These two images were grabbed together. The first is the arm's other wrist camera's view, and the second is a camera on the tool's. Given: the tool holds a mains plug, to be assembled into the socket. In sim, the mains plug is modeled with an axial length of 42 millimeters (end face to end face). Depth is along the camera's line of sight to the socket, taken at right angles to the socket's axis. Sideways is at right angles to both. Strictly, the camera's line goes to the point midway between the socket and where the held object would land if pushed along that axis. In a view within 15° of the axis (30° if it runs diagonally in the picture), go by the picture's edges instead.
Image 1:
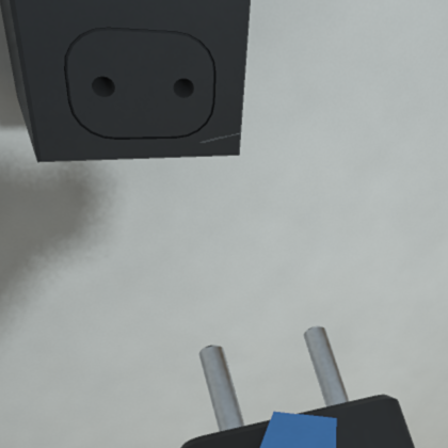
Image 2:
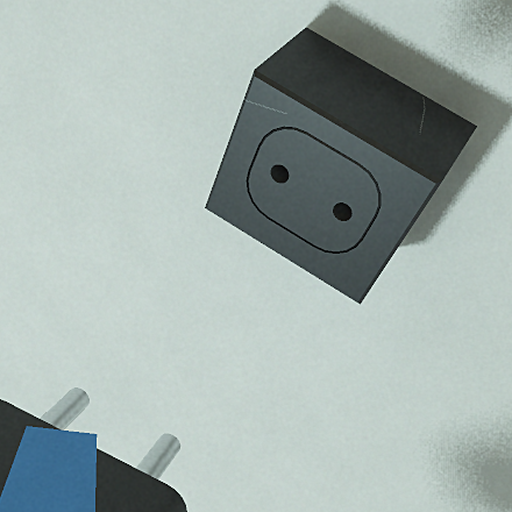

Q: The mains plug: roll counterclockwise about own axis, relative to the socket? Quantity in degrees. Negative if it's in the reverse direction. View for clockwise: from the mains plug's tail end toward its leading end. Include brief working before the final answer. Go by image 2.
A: Across its leading end, its midline runs from (70, 391) to (180, 447)
Matched to the socket, that would run from (72, 386) to (178, 452)
So it's rolled about 6° counterclockwise
Answer: 6
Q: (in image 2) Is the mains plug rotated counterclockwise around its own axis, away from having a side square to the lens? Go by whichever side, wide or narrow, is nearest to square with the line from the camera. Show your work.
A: Across its leading end, its midline runs from (70, 391) to (180, 447)
Square to the camera, that would run from (77, 377) to (172, 460)
So it's rolled about 19° counterclockwise
Answer: Yes
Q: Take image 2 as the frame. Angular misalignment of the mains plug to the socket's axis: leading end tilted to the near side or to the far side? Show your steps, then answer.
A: If it were straight, the mains plug would be seen about 58° from end-on
It's seen about 41° from end-on
Its tail end leans 58 - 41 = 17° to the near side, so its leading end points to the far side
Answer: Far side
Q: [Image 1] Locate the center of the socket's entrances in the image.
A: (144, 87)
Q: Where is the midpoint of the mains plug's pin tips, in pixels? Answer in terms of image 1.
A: (263, 339)
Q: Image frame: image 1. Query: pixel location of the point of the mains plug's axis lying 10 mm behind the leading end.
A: (278, 388)
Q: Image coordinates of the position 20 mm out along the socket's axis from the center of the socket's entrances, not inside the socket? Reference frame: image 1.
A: (166, 131)
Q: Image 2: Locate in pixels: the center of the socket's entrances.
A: (310, 192)
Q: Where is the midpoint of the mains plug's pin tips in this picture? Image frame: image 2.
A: (125, 419)
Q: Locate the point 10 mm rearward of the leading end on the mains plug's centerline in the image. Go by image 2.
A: (100, 447)
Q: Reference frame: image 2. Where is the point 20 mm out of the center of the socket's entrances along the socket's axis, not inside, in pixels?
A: (278, 231)
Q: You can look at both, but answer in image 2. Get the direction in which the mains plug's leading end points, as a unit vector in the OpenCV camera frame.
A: [0.35, -0.46, 0.81]
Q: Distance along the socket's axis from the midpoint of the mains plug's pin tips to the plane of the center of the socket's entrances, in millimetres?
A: 89.1 mm
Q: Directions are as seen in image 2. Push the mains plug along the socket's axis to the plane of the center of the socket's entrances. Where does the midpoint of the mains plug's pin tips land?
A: (314, 195)
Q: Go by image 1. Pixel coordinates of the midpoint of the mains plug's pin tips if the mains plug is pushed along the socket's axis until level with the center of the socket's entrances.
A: (140, 87)
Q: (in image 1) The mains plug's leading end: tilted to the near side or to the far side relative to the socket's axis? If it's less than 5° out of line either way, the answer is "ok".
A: Near side
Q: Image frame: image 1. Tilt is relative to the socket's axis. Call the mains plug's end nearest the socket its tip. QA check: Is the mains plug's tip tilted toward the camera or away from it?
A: The tip is tilted 15° toward the camera.
